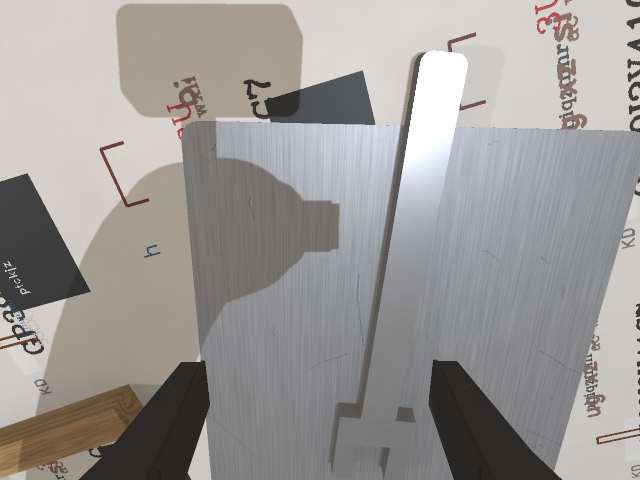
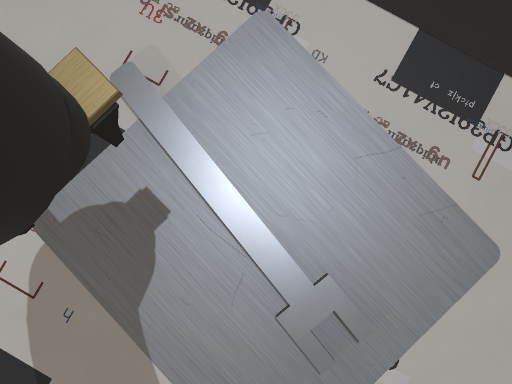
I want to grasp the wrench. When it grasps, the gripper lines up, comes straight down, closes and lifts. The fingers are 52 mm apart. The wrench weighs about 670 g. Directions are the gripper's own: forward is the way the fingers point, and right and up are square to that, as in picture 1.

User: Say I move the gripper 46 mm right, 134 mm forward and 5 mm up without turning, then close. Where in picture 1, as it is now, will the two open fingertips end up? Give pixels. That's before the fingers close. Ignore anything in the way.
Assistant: [356, 203] and [455, 203]

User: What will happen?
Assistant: It swings in the fingers, since they grip too far from its center of mass.
